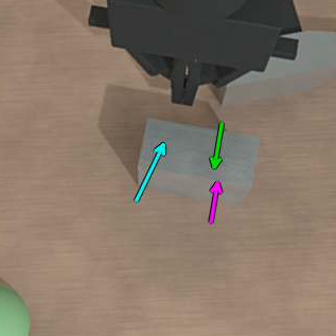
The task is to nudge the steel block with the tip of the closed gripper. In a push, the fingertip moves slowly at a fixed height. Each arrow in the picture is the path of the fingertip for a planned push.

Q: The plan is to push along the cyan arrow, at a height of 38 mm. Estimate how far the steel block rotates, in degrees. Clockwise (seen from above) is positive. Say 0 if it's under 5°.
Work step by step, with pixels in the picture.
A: The push goes from (136, 200) to (163, 144).
In the picture, it goes mostly up.
The center of mass is at (196, 163). Projected to the push's height, it's at (198, 155).
The push's line passes left of the center of mass.
Pushing up, left of the center of mass, turns it clockwise.
Answer: 30
